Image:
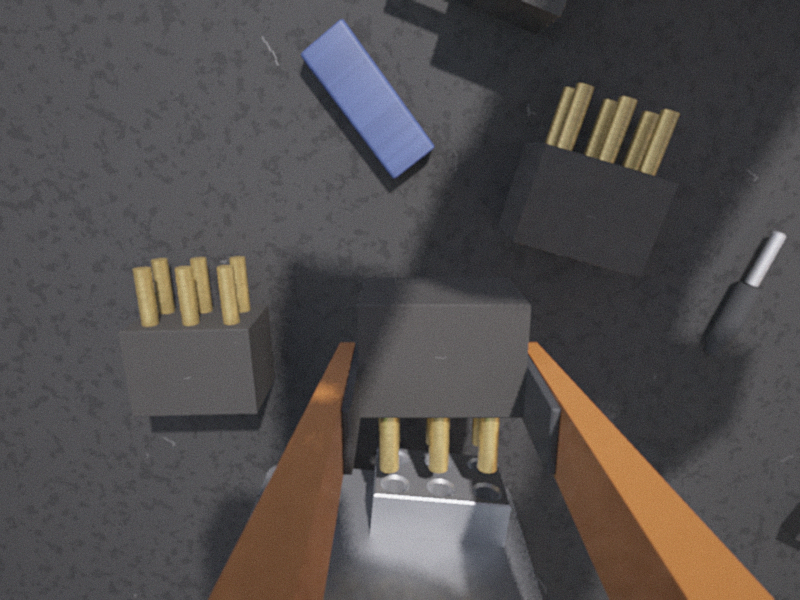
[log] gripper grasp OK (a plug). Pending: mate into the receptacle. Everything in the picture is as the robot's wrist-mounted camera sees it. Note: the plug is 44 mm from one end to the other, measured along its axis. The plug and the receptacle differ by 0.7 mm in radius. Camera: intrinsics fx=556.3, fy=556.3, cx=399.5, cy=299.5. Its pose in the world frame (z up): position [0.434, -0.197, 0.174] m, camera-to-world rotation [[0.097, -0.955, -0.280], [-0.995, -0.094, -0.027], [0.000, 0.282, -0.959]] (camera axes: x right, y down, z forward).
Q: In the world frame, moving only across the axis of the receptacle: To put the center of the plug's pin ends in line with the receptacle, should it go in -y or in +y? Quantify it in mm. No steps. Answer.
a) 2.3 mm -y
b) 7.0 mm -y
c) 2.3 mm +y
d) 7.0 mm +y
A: a

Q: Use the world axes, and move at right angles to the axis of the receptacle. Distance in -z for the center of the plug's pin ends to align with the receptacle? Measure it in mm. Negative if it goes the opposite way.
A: 5.6

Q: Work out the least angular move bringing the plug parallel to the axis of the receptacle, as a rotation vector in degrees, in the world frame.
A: [0, -1, -6]

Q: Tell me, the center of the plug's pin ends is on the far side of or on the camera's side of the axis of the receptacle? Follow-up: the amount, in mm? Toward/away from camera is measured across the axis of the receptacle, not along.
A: Camera's side, 5.9 mm

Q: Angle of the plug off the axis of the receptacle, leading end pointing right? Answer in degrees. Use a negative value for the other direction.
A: 6

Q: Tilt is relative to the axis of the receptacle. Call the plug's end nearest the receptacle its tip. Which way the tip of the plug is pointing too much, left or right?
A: It points too much to the right.

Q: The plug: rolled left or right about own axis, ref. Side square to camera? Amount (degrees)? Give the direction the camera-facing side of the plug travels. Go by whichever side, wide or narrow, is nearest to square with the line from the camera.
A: Right, 4°

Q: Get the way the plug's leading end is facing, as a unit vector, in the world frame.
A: [-1.00, -0.10, 0.01]

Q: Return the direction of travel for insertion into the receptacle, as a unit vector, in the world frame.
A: [-1.00, 0.00, 0.00]

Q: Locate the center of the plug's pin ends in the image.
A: (436, 454)

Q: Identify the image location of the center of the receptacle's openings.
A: (439, 474)

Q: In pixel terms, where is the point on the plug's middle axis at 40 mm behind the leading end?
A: (439, 304)

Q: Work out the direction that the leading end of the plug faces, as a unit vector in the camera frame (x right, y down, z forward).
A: [0.00, 0.96, 0.27]

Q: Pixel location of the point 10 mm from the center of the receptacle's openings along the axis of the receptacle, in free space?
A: (444, 441)

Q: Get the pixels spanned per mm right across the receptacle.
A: 3.7

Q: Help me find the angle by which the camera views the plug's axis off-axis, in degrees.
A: 59°

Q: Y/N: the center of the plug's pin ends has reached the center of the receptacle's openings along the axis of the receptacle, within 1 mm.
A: No

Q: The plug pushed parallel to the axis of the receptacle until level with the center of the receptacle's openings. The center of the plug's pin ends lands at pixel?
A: (432, 486)

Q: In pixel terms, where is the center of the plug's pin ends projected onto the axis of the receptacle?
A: (443, 443)
